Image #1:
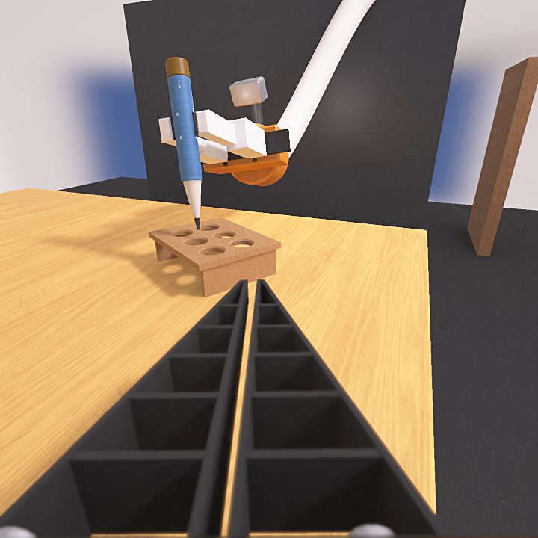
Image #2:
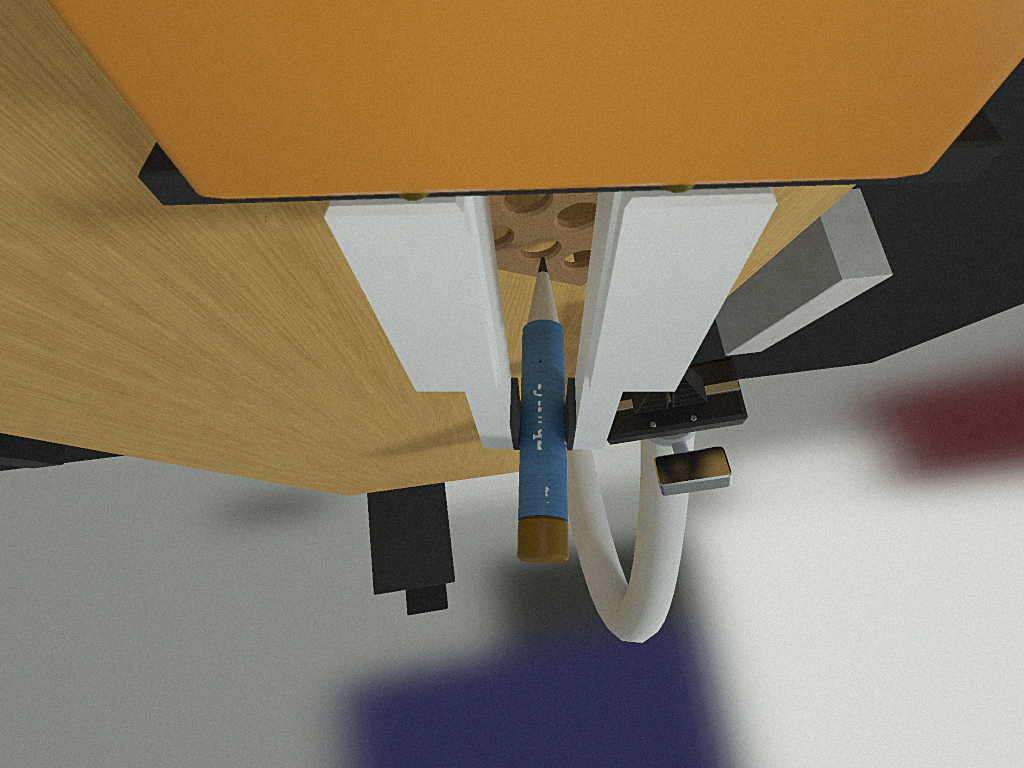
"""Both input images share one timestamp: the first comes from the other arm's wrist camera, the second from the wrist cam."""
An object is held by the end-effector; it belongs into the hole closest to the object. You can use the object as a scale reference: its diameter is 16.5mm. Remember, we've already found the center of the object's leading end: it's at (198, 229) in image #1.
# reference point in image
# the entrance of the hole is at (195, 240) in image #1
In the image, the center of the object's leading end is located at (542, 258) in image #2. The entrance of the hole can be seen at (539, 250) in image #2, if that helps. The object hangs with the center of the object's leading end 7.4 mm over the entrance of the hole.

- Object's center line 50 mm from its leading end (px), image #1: (190, 165)
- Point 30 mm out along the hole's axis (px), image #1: (192, 203)
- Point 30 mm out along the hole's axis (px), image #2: (550, 311)
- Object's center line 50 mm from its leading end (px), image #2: (542, 356)
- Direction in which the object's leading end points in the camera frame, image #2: [0.03, -0.89, 0.45]
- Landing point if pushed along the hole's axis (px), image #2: (540, 243)
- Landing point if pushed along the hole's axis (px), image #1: (199, 238)
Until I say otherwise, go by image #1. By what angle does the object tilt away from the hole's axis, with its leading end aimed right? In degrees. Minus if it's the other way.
2
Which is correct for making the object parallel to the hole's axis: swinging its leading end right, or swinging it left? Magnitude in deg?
Left, 2°
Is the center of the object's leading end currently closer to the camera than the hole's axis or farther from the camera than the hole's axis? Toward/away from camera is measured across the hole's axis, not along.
Farther
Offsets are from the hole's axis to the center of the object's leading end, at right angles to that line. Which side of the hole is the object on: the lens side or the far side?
the far side
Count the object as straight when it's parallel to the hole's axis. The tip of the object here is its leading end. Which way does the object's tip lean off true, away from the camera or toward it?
Toward
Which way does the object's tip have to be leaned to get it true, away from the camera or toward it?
Away
